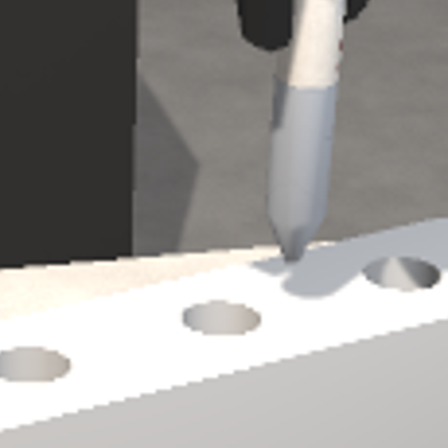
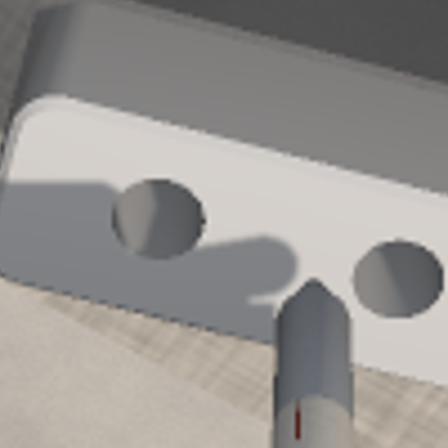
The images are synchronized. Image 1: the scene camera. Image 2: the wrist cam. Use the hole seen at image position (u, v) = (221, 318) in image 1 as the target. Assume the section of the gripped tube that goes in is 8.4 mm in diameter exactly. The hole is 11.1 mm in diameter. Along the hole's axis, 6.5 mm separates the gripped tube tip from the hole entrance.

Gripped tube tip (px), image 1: (291,260)
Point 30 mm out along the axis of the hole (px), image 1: (229,114)
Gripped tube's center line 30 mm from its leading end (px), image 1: (308,59)
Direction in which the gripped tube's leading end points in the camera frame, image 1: [-0.06, 0.89, 0.44]
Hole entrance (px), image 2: (398,280)
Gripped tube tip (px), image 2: (313,286)
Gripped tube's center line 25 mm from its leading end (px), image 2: (313,416)
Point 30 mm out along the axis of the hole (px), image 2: (411,442)
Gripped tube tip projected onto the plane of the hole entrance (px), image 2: (313,255)
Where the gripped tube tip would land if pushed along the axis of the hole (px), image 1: (289,303)
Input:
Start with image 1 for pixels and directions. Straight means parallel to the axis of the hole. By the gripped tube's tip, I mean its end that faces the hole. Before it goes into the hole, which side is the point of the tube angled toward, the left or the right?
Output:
It's angled toward the left.
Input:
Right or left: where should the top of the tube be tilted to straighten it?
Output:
left
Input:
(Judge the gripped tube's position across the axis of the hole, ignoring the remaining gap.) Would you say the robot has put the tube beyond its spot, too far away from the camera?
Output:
Yes
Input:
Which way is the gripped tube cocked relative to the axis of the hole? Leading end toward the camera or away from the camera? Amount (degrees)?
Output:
Away, 1°
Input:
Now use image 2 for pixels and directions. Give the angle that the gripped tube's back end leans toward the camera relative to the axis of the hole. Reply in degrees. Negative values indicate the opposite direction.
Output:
+2
